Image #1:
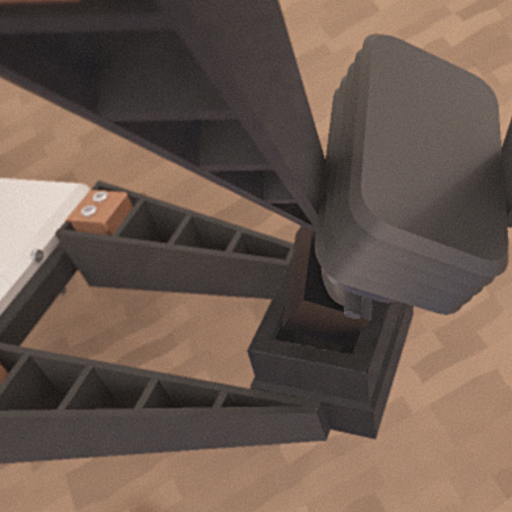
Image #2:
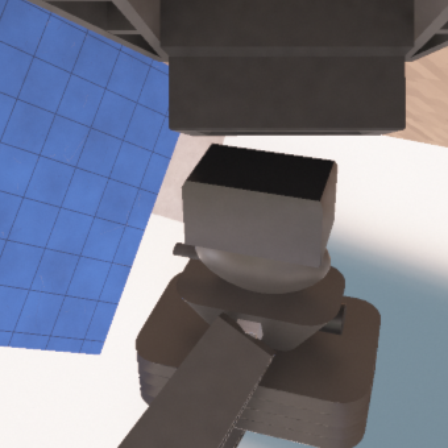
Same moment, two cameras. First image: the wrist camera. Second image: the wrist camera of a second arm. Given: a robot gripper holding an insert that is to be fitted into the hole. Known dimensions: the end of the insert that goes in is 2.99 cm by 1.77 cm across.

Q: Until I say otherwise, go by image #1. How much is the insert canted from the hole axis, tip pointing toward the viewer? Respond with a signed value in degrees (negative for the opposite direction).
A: -14
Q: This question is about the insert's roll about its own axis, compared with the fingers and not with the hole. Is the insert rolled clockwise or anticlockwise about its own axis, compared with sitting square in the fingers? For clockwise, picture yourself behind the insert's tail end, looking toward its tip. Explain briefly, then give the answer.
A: Across its tip, its midline runs from [288, 281] to [346, 299]
Square in the fingers, that would run from [288, 283] to [346, 298]
So it's rolled about 2° clockwise
Final answer: clockwise
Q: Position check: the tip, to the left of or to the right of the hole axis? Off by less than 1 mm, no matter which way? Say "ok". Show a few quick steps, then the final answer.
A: Tip at [318, 291], hole at [331, 297]
Gap along the axis ≈ 7.9 mm
Pushed straight in, it lands at [321, 309]
Its miss has a component of 12.5 px to the left
Scale that way ≈ 3.59 px/mm
Offset = 12.5 / 3.59 = 3.5 mm
Final answer: left
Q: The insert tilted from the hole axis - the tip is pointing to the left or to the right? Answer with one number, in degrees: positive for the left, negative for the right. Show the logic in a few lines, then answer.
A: Tip at [318, 291]
50 mm back along its center line: [407, 178]
If it were straight, that would be at [293, 134]
The difference has a component of 106.3 px to the right
At about 4.69 px/mm, that's 106.3 / 4.69 = 22.7 mm
Its tail end leans asin(22.7 / 50) = 27° that way, so its tip points to the left
Final answer: 27
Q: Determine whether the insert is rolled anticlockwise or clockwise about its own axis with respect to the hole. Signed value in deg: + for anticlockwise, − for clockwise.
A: 14
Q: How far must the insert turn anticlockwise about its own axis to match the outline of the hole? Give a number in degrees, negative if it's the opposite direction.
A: -14
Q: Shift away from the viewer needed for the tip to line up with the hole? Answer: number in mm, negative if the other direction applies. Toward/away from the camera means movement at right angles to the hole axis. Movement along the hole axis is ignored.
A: 4.0
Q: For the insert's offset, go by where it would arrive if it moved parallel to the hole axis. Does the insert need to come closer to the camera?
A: No.
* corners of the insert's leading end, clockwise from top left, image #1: [294, 239], [350, 257], [342, 345], [282, 328]
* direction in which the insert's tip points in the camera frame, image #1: [-0.46, 0.47, 0.76]
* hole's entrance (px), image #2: [285, 133]
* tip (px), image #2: [262, 170]
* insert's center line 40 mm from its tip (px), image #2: [261, 312]
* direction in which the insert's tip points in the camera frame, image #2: [0.01, -0.88, -0.47]
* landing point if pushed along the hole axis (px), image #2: [262, 133]
